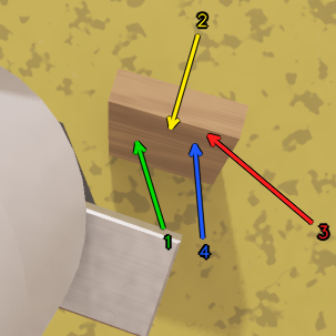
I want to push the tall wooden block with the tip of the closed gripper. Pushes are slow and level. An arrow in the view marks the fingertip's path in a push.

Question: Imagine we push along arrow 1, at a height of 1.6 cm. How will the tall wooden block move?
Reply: It slides, and turns clockwise by about 25° (seen from above).
